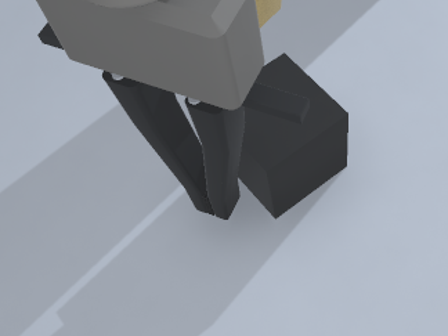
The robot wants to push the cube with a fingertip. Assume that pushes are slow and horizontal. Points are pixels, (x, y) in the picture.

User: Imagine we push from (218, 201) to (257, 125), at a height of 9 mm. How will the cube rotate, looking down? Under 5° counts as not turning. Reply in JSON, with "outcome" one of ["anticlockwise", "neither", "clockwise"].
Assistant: {"outcome": "clockwise"}
